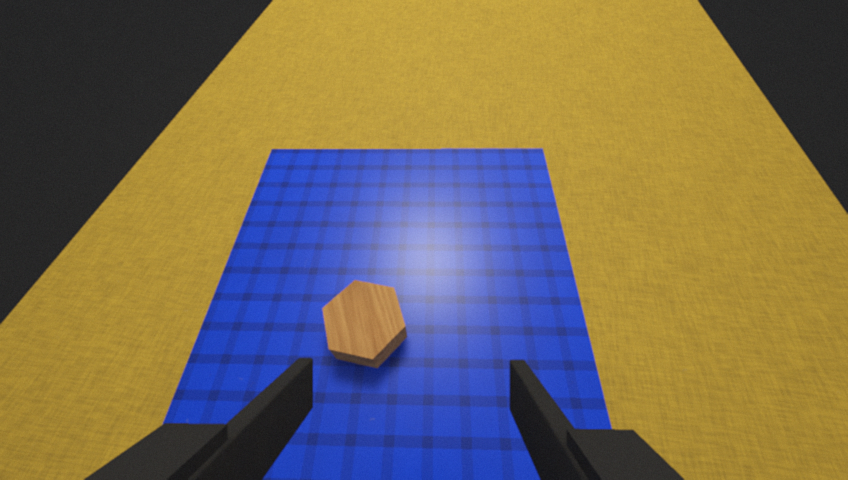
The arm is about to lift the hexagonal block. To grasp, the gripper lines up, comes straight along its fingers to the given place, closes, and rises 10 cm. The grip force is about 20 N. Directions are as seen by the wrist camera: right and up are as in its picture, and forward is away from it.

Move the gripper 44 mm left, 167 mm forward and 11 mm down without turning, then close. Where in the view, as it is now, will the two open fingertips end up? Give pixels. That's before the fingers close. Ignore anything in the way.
[323, 321] and [416, 321]

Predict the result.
It's held firmly, and lifts cleanly.
